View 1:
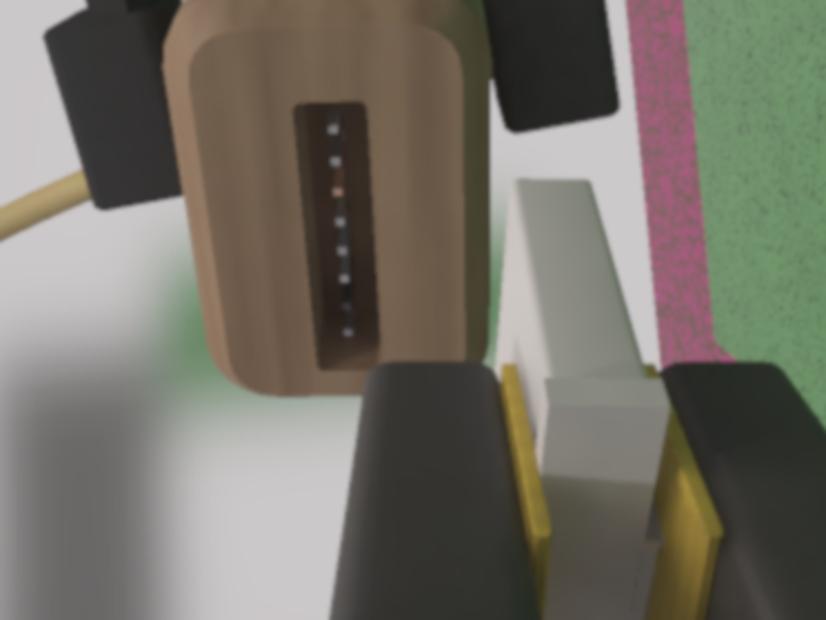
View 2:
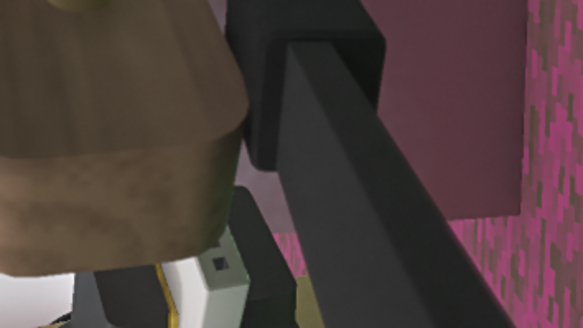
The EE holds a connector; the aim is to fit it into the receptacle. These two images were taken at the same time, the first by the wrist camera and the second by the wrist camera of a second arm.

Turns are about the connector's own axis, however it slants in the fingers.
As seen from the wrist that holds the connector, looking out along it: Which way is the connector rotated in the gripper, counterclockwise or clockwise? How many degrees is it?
0°
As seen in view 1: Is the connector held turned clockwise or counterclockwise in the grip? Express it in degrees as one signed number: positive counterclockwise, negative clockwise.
0
